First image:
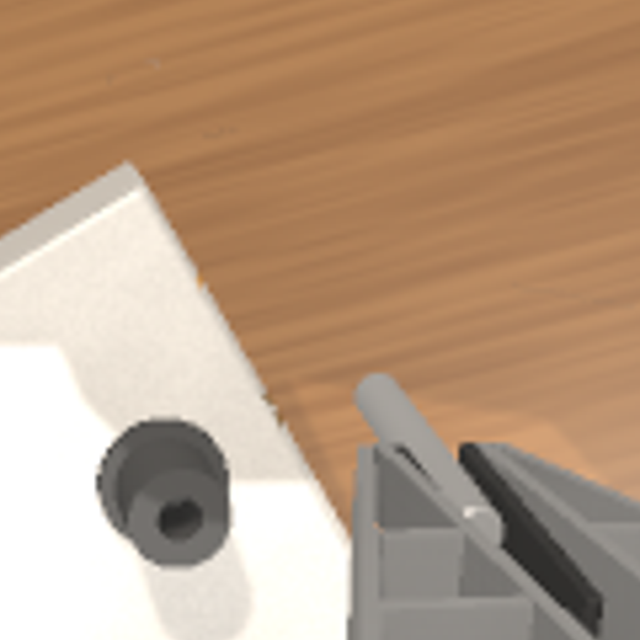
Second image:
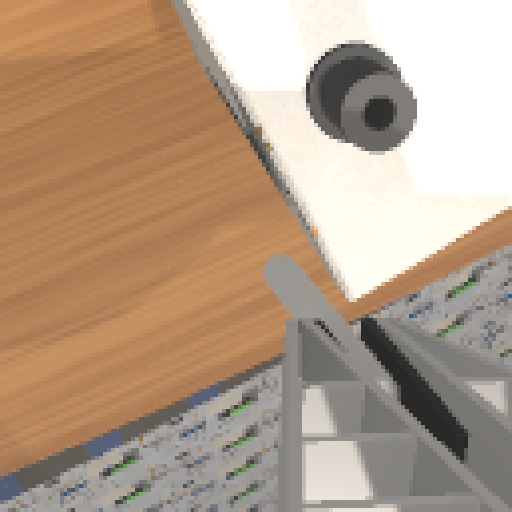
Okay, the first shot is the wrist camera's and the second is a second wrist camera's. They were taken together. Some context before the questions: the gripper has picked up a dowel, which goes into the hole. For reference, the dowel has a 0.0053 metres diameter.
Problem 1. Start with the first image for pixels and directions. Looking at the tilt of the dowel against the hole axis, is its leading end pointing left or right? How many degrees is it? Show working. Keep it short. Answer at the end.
Leading end at (376, 394)
30 mm back along its center line: (439, 482)
If it were straight, that would be at (453, 481)
The difference has a component of 13.7 px left
At about 9.59 px/mm, that's 13.7 / 9.59 = 1.4 mm
Its tail end leans asin(1.4 / 30) = 3° that way, so its leading end points right
=> 3 degrees right
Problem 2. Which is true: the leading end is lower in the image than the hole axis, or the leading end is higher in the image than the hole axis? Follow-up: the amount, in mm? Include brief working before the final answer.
Leading end at (376, 394), hole at (180, 519)
Gap along the axis ≈ 15.7 mm
Pushed straight in, it lands at (342, 357)
Its miss has a component of 160.8 px up in the image
Scale that way ≈ 7.93 px/mm
Offset = 160.8 / 7.93 = 20.3 mm
=> 20.3 mm higher
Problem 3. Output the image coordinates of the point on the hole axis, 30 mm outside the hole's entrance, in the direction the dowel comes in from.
(225, 615)
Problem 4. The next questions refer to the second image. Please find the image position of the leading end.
(279, 270)
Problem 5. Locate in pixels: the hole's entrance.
(379, 113)
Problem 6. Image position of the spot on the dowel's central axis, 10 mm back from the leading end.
(299, 294)
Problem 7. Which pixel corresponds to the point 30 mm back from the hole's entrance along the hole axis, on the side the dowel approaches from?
(443, 168)
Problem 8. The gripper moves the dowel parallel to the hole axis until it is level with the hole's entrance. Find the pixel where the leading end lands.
(256, 235)
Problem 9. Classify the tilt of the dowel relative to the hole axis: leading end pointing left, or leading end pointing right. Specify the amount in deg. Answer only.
3 degrees left
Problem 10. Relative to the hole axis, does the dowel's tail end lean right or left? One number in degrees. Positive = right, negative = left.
3
